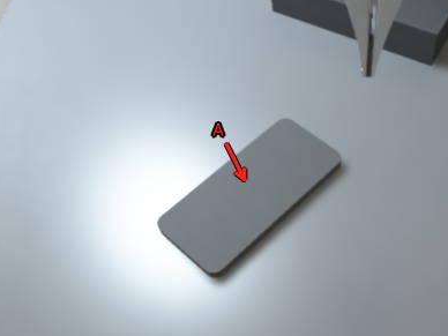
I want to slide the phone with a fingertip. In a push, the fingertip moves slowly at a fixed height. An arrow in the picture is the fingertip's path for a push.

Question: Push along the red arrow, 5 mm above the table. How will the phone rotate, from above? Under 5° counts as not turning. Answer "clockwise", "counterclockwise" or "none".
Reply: none
